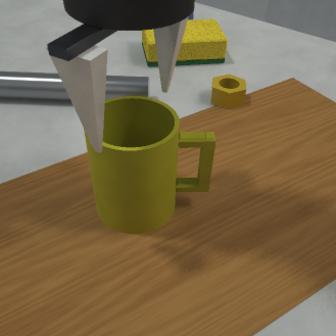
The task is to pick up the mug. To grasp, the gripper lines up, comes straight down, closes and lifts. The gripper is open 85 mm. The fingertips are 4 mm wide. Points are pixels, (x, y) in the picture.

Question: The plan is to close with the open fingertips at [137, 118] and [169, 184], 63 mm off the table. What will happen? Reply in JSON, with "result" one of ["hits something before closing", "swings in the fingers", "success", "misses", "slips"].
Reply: {"result": "success"}
